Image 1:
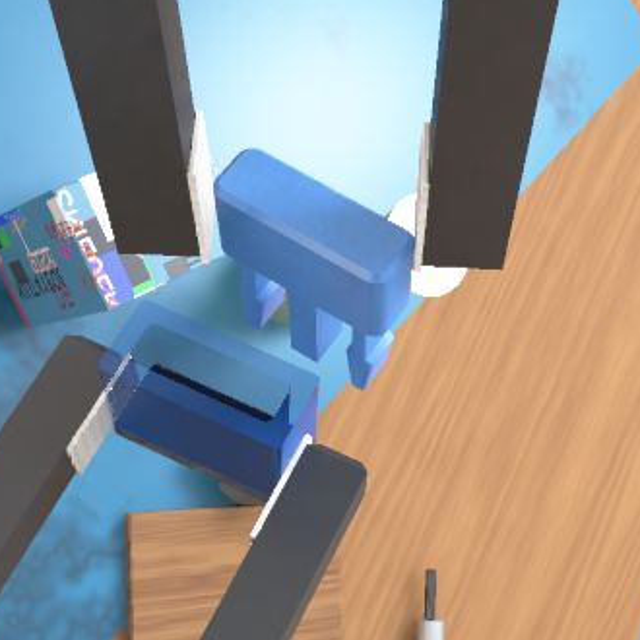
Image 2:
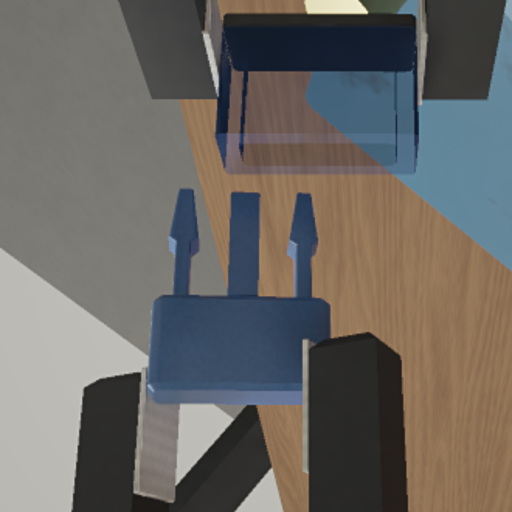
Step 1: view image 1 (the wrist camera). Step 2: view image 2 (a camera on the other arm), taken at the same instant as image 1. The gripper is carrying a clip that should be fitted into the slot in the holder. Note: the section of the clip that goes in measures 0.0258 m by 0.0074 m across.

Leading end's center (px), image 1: (316, 340)
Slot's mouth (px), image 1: (209, 371)
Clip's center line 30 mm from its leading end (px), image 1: (313, 235)
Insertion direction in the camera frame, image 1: [-0.09, 0.49, 0.87]
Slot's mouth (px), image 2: (318, 155)
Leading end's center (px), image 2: (245, 200)
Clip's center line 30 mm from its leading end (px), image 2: (240, 360)
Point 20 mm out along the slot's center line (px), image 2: (316, 264)
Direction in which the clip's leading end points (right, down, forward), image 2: [-0.04, -0.90, 0.43]
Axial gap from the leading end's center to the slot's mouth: 3 mm
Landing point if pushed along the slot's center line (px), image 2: (245, 185)
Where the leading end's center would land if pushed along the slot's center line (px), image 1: (316, 350)
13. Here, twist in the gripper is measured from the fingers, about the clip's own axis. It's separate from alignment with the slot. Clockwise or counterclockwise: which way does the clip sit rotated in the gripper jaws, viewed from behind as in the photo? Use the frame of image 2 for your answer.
Clockwise
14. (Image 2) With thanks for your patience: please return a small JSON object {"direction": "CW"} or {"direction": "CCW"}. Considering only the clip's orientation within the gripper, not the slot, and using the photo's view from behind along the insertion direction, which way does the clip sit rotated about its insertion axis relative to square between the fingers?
{"direction": "CW"}
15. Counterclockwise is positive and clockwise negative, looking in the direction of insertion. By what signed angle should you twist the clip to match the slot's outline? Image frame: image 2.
+8°
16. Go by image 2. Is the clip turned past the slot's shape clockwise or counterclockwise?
clockwise
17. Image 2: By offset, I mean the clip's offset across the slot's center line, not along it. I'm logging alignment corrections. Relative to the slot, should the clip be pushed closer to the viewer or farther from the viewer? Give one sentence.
It should be pushed closer to the viewer.
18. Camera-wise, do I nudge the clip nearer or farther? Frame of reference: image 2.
nearer
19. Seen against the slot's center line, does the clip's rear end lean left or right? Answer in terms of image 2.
Right
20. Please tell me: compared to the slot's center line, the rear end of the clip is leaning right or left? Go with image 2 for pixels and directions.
Right
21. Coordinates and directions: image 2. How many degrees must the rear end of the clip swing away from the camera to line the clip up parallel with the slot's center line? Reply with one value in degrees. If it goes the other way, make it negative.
2
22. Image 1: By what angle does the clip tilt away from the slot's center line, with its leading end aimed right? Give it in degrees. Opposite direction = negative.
2
